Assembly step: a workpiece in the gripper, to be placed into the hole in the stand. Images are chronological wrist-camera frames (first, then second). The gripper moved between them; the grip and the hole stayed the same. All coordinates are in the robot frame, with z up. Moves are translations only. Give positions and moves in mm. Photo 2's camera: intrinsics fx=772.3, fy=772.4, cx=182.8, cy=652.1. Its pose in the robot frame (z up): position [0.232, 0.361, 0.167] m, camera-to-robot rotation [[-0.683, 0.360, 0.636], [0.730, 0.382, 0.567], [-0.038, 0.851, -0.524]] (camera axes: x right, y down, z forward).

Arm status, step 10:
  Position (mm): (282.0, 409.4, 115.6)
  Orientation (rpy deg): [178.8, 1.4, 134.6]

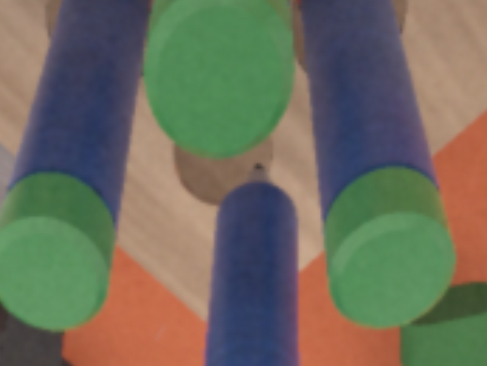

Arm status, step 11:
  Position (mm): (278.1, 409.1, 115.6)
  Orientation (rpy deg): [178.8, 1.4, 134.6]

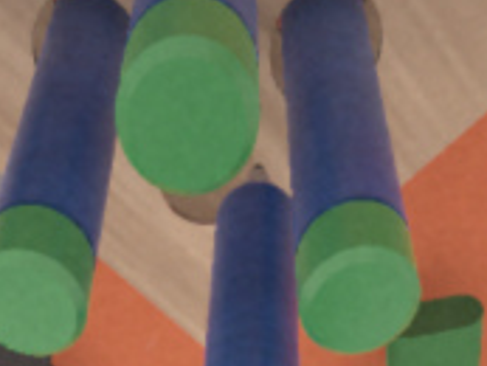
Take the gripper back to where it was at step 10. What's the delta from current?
(3.9, 0.3, 0.0)
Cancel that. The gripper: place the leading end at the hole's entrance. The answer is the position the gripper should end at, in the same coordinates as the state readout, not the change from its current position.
(285.2, 404.7, 114.4)
